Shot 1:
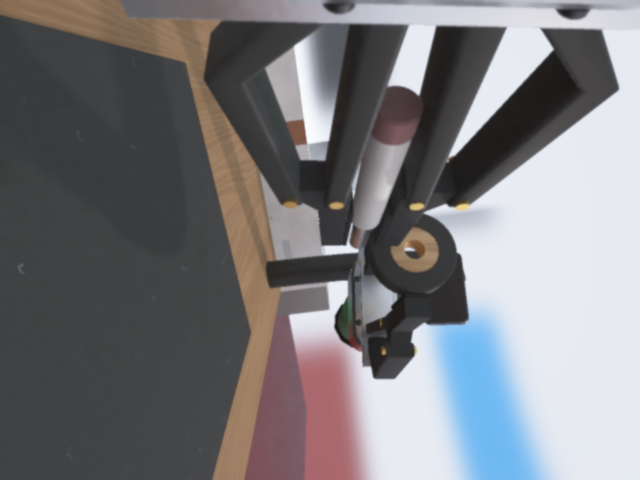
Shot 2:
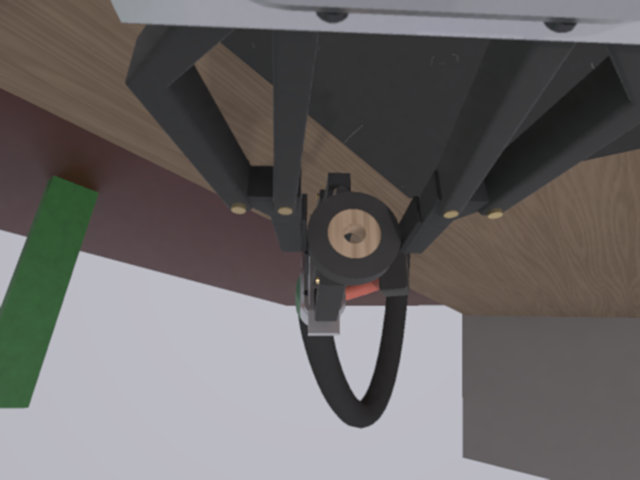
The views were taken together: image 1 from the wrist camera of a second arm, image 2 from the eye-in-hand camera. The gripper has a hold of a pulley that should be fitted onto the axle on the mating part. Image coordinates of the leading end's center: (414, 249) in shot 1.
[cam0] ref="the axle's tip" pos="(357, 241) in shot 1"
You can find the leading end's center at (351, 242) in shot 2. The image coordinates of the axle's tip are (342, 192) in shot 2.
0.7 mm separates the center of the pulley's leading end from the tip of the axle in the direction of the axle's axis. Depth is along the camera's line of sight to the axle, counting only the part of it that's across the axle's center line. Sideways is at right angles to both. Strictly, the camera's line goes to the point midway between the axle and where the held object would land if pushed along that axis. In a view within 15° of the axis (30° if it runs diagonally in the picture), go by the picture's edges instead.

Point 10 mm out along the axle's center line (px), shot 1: (355, 249)
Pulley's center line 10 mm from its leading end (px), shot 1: (409, 256)
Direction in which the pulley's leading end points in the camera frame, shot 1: [0.00, -0.35, -0.94]
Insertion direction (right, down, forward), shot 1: [0.02, -0.37, -0.93]
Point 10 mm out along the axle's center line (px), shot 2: (344, 181)
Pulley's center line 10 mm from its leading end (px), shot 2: (353, 234)
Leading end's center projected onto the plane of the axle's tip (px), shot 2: (350, 243)
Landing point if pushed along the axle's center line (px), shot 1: (415, 248)
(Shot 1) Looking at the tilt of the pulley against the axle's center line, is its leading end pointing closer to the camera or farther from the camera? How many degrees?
2° closer
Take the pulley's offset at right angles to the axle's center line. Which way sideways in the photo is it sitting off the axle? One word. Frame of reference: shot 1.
right
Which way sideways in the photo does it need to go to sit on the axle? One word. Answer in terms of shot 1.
left
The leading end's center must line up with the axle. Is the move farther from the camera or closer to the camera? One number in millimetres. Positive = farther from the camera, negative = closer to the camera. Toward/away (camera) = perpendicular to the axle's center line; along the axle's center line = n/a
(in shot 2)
25
